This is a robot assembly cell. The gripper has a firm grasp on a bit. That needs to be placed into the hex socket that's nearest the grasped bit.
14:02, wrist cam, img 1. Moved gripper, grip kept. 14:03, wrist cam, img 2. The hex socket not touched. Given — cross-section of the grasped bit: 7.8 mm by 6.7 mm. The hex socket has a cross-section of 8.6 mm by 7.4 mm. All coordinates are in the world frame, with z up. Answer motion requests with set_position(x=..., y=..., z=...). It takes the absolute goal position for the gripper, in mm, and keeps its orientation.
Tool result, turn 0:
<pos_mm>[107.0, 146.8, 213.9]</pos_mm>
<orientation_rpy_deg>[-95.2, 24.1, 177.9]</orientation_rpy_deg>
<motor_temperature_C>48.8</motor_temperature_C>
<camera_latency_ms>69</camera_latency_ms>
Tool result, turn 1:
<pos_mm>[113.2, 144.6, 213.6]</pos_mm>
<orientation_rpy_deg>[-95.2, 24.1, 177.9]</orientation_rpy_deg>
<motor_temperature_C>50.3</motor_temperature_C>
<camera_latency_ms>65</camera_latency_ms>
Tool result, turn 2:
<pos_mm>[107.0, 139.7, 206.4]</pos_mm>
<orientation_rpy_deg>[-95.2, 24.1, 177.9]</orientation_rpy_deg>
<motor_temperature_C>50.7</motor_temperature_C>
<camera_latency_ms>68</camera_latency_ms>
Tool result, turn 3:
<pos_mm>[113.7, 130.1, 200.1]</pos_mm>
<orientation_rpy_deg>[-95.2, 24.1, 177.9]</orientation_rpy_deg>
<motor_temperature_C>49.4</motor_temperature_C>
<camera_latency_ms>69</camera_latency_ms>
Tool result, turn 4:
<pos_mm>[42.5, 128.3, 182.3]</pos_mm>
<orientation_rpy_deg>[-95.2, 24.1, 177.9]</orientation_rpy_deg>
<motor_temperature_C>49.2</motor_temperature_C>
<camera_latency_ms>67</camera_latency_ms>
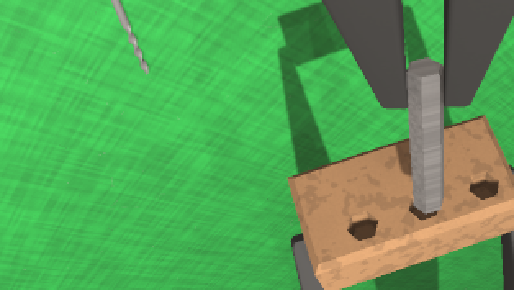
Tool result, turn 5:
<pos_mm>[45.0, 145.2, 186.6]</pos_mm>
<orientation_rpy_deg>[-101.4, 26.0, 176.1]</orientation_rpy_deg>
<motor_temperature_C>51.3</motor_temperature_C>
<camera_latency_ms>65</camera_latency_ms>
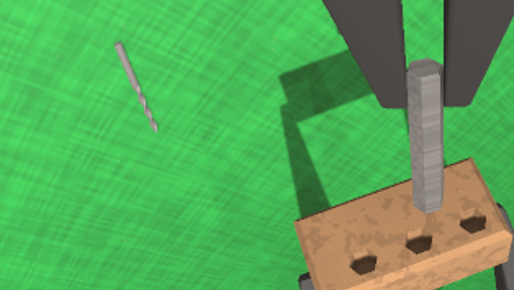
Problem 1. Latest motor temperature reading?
51.3 C
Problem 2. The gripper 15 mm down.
set_position(x=45.0, y=145.2, z=171.6)
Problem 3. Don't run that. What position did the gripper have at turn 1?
[113.2, 144.6, 213.6]
